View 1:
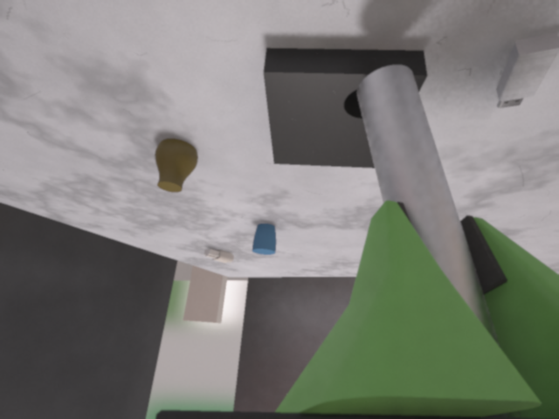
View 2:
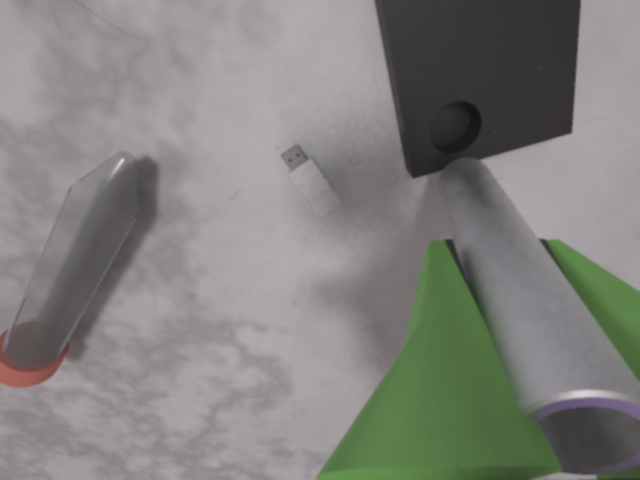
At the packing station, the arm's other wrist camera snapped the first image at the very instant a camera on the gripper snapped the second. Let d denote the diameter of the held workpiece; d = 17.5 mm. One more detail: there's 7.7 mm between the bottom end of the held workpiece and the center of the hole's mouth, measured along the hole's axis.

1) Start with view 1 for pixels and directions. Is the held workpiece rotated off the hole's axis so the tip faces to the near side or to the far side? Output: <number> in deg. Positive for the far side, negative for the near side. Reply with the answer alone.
-6.8
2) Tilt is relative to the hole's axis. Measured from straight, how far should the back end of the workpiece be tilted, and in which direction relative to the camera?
6.8°, toward the camera
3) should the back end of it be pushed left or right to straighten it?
left
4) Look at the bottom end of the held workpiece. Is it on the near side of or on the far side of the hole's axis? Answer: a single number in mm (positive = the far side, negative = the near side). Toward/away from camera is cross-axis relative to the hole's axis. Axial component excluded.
-16.0
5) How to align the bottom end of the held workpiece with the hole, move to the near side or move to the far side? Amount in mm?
16.0 mm to the far side
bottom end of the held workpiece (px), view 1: (384, 85)
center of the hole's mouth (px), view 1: (367, 103)
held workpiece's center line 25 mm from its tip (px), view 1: (403, 153)
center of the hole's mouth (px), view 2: (455, 128)
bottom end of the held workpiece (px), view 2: (463, 182)
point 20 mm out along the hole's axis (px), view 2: (479, 144)
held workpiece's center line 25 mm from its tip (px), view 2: (478, 212)
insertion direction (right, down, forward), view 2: [-0.02, -0.52, 0.86]
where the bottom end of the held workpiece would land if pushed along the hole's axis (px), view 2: (456, 174)
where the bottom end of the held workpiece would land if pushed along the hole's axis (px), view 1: (383, 67)
